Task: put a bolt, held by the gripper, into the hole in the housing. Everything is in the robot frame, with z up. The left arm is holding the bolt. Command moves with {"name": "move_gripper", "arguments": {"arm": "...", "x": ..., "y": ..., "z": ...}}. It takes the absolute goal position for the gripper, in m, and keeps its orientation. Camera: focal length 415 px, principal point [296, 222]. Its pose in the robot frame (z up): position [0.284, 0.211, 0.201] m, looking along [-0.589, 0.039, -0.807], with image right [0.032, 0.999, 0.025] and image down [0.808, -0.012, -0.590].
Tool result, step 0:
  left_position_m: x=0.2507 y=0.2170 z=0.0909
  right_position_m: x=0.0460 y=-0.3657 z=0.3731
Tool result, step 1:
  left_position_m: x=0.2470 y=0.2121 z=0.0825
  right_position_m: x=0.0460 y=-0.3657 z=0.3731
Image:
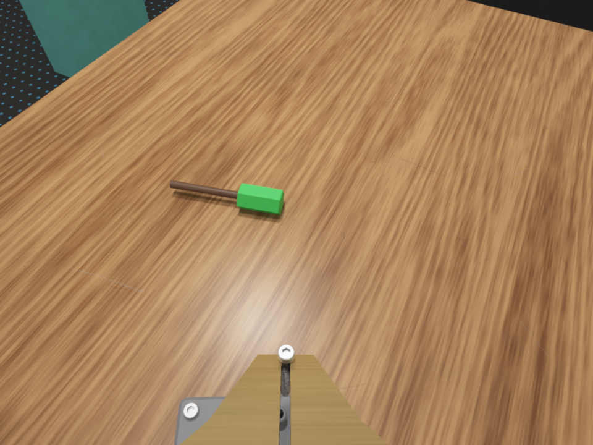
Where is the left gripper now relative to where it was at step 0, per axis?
x=-0.0037 y=-0.0049 z=-0.0084
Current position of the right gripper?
x=0.0460 y=-0.3657 z=0.3731
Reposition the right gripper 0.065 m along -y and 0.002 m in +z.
{"name": "move_gripper", "arguments": {"arm": "right", "x": 0.0460, "y": -0.4307, "z": 0.3751}}
